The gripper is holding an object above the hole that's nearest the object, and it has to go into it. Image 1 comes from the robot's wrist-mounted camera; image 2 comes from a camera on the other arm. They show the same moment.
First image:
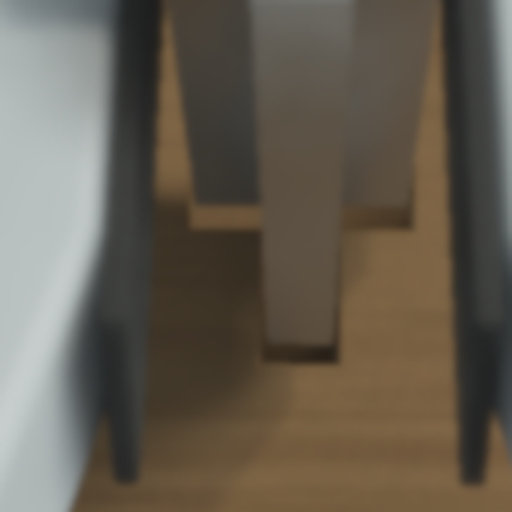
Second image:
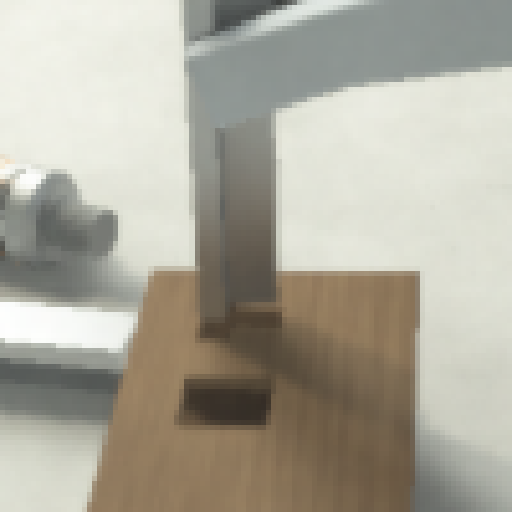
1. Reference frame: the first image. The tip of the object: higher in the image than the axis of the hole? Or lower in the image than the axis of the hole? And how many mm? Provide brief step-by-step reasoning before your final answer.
Tip at (300, 237), hole at (299, 252)
Gap along the axis ≈ 3.8 mm
Pushed straight in, it lands at (300, 253)
Its miss has a component of 0.6 px down in the image
Scale that way ≈ 15.73 px/mm
Offset = 0.6 / 15.73 = 0.0 mm
Answer: 0.0 mm
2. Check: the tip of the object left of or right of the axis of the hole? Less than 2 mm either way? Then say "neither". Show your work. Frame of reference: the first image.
Tip at (300, 237), hole at (299, 252)
Gap along the axis ≈ 3.8 mm
Pushed straight in, it lands at (300, 253)
Its miss has a component of 0.5 px right
Scale that way ≈ 16.09 px/mm
Offset = 0.5 / 16.09 = 0.0 mm
Answer: neither
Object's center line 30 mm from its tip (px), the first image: (301, 81)
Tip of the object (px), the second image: (240, 299)
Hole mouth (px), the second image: (241, 318)
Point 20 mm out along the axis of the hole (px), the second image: (237, 212)
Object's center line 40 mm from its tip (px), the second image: (233, 74)
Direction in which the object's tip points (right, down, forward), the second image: [0.08, 0.75, 0.65]
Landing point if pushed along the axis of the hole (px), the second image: (241, 318)
